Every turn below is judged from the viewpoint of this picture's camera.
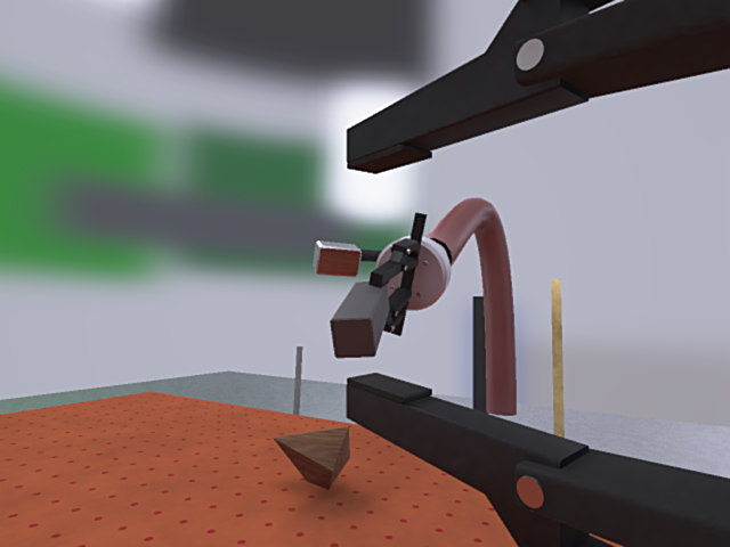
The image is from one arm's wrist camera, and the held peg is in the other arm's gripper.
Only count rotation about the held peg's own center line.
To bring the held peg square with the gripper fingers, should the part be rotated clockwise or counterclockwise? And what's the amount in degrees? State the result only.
16° clockwise

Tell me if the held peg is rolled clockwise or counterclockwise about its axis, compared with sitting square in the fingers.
Counterclockwise
